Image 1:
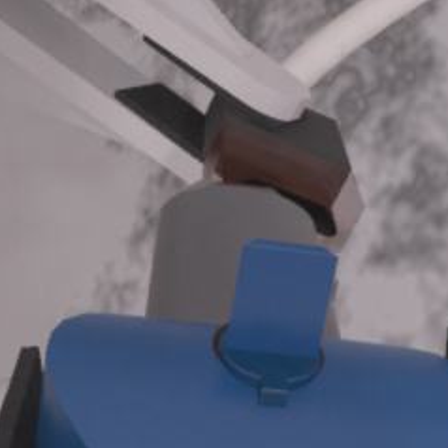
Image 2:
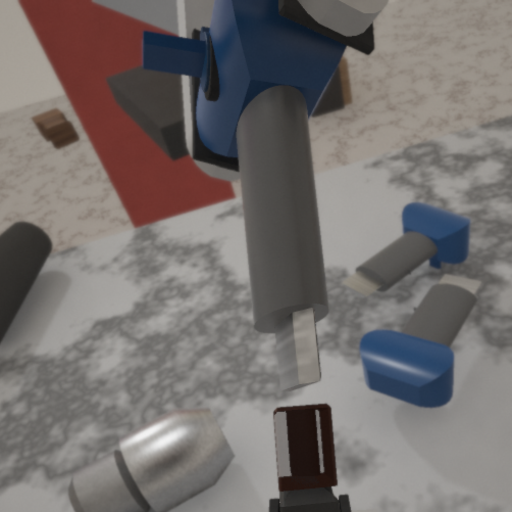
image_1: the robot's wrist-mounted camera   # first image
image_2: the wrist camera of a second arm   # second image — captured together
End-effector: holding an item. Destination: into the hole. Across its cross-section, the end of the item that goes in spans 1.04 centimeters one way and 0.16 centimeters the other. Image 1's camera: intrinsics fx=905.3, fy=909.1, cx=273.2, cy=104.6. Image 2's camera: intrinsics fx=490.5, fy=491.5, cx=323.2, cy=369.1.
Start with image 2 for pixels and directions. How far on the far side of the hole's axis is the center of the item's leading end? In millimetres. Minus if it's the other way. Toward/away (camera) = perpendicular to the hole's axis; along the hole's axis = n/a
-5.1

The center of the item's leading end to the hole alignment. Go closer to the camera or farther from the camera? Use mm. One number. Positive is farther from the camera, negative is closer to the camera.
5.1

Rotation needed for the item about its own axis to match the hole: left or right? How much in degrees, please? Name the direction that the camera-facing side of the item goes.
15° left

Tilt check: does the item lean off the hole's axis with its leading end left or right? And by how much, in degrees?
1° right

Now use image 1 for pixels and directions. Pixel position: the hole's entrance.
(284, 204)

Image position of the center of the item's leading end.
(235, 191)

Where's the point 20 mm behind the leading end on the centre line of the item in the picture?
(242, 310)

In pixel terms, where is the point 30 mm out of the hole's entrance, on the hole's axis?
(316, 421)

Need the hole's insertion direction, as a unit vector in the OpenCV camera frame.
[-0.06, -0.34, 0.94]

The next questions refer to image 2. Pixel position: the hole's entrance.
(298, 408)

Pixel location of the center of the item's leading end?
(296, 387)

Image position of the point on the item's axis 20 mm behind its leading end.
(277, 198)

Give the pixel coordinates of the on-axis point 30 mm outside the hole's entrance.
(279, 153)

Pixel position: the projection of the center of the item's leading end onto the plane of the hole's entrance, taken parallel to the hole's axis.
(298, 406)

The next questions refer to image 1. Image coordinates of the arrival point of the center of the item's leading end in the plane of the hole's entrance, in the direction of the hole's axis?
(235, 182)

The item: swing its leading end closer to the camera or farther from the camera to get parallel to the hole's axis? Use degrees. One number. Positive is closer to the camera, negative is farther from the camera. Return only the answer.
1

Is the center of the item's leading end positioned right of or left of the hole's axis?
left

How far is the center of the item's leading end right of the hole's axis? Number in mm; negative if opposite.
-4.3
